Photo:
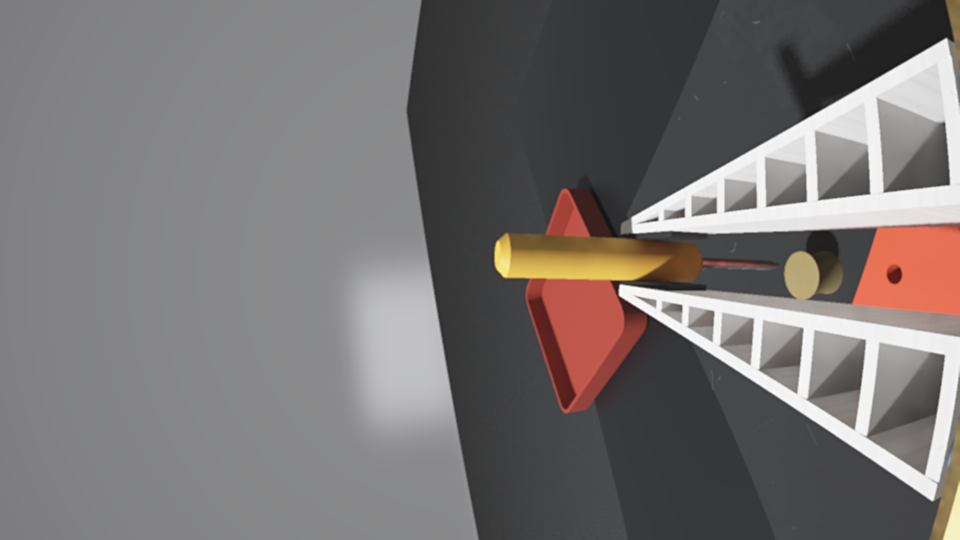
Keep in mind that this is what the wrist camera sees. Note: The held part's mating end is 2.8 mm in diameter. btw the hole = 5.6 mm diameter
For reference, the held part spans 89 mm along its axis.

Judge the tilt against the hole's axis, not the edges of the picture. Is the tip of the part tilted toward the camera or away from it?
toward
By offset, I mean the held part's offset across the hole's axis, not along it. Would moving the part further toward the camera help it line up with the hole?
Yes
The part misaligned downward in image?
No
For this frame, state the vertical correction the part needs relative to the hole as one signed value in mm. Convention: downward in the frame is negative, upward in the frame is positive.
-6.8 mm
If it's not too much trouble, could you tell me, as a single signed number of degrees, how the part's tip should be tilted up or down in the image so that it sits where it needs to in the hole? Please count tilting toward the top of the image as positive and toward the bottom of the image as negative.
+6.3°
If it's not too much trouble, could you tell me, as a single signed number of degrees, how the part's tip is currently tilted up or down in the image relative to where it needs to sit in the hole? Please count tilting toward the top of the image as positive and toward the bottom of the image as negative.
-6.3°
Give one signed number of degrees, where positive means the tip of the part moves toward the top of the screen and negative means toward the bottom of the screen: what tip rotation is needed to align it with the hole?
6.3
